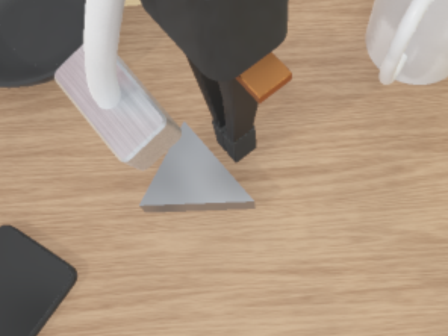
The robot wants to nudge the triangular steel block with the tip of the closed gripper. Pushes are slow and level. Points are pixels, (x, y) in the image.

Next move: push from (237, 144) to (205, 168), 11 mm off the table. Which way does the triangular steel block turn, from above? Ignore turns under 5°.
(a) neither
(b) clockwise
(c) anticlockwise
a
